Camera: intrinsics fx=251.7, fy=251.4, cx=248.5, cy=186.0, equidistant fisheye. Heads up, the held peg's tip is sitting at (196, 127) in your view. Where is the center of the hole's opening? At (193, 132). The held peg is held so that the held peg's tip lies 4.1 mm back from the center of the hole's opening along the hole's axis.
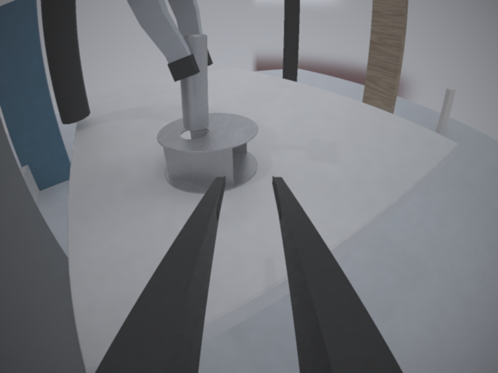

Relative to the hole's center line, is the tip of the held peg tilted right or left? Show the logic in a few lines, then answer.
Tip at (196, 127)
50 mm back along its center line: (194, 84)
If it were straight, that would be at (192, 84)
The difference has a component of 1.8 px right
At about 0.94 px/mm, that's 1.8 / 0.94 = 1.9 mm
Its top leans asin(1.9 / 50) = 2° that way, so its tip points left
Answer: left

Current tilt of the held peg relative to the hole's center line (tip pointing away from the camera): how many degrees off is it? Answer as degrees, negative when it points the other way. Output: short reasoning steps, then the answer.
If it were straight, the held peg would be seen about 70° from end-on
It's seen about 68° from end-on
Its top leans 70 - 68 = 2° toward the camera, so its tip points away from the camera
Answer: 2

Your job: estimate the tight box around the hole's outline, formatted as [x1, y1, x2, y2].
[180, 127, 207, 138]

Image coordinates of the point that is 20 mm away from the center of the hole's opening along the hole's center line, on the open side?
(192, 116)

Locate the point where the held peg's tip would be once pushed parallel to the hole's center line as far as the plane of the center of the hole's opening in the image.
(196, 130)

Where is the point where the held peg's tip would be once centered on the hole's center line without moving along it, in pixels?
(193, 129)
